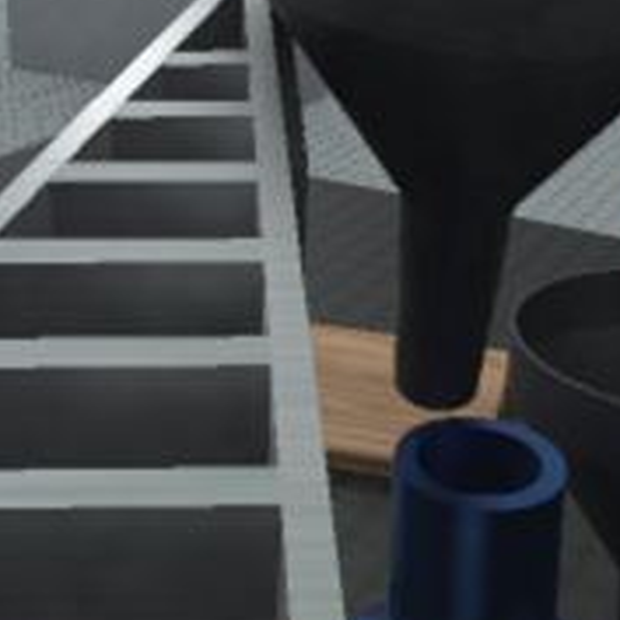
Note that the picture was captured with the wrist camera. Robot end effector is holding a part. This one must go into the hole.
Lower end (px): [436, 381]
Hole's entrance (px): [478, 459]
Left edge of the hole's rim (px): [415, 453]
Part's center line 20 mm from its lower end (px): [451, 245]
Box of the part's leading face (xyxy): [393, 353, 478, 412]
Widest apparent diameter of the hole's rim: 129 px
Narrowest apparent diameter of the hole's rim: 67 px
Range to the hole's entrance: 13.8 cm
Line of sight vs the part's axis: 47°
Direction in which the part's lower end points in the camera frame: [-0.01, 0.87, 0.49]
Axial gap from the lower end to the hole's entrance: 1 mm
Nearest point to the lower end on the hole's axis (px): [479, 447]
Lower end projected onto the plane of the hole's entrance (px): [435, 393]
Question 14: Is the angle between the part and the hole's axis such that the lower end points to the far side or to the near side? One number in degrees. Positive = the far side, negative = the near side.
+15
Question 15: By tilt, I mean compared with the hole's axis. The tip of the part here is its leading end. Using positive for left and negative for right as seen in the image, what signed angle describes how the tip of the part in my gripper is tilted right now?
4°
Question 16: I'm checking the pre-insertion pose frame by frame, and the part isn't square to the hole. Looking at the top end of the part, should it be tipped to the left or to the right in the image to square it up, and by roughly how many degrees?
To the left, about 4°
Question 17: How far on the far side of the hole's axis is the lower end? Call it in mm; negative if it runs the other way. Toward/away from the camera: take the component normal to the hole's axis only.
+14
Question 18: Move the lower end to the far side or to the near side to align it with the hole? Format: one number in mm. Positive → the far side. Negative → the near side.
-14
